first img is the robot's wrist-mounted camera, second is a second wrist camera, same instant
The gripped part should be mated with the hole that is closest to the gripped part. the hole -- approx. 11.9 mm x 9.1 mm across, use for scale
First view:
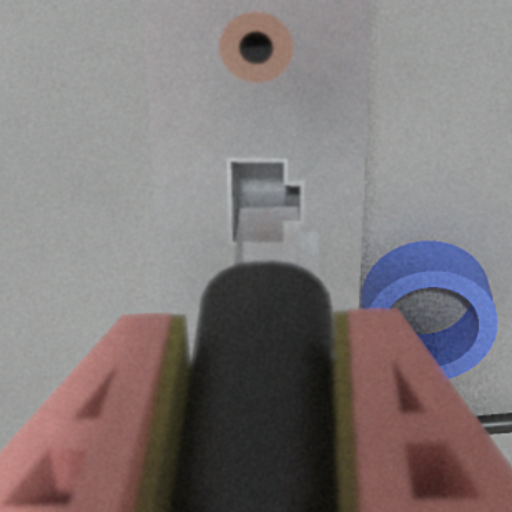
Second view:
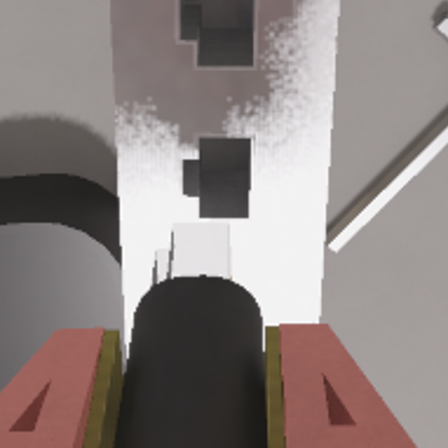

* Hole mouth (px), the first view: (257, 202)
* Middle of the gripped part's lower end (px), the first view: (271, 250)
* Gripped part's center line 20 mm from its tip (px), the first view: (265, 349)
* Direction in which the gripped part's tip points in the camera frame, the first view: [0.01, -0.51, 0.86]
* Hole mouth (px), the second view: (224, 178)
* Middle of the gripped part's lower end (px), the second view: (203, 264)
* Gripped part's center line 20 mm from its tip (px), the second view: (197, 361)
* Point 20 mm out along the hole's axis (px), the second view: (222, 253)
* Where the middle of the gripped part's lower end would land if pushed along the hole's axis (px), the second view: (207, 198)
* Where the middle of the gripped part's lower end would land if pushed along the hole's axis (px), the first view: (275, 182)
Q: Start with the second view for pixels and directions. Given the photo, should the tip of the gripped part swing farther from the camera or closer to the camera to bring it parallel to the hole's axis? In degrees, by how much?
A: 0°
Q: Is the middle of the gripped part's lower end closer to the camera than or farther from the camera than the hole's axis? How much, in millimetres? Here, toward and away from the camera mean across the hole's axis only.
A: 3 mm farther
